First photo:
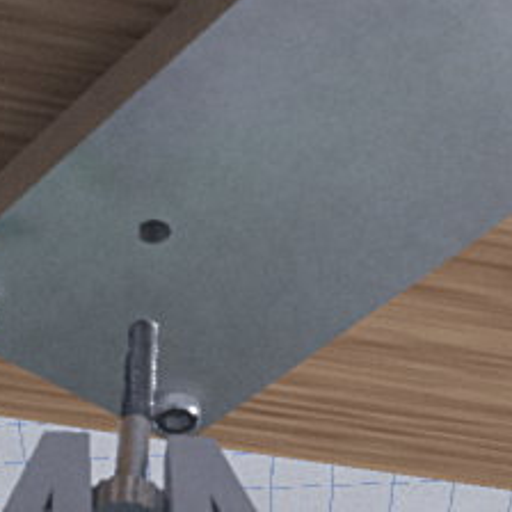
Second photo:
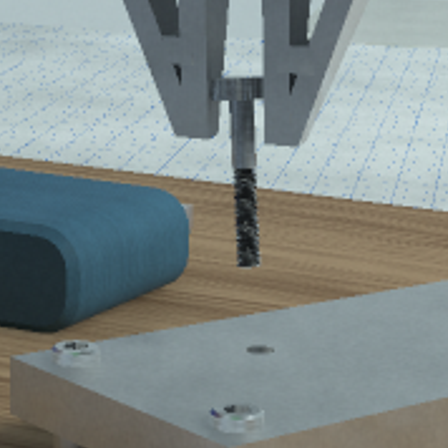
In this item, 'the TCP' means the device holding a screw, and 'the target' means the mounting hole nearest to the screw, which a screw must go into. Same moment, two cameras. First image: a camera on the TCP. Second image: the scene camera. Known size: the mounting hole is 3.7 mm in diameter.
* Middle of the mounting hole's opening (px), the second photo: (259, 349)
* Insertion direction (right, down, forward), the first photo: [0.00, -0.58, 0.81]
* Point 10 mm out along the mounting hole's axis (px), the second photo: (262, 270)
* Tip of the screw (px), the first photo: (143, 328)
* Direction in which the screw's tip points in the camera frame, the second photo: [0.03, 0.99, 0.16]
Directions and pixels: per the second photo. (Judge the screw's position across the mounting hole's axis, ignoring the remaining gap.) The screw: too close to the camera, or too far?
Too close
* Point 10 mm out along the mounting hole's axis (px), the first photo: (157, 307)
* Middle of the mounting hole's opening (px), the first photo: (153, 231)
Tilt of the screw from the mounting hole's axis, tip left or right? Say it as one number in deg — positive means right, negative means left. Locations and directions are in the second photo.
4.5
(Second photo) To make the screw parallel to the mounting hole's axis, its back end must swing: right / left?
Right
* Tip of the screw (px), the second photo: (248, 266)
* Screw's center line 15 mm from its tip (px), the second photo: (243, 141)
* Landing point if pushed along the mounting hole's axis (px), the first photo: (140, 244)
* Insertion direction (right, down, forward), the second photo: [-0.05, 0.97, 0.25]
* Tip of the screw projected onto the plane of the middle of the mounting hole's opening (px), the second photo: (245, 353)
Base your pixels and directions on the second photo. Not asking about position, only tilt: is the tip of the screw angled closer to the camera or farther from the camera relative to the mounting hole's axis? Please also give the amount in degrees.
5.7° closer
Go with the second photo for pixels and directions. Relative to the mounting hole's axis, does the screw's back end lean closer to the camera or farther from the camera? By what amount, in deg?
5.7° farther
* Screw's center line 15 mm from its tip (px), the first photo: (132, 453)
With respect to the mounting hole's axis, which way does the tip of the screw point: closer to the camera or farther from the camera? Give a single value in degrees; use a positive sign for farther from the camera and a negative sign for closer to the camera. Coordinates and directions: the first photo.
5.0
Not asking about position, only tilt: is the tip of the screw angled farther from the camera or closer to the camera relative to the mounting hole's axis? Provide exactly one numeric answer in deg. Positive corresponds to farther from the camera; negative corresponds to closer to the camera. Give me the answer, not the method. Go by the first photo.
5.0
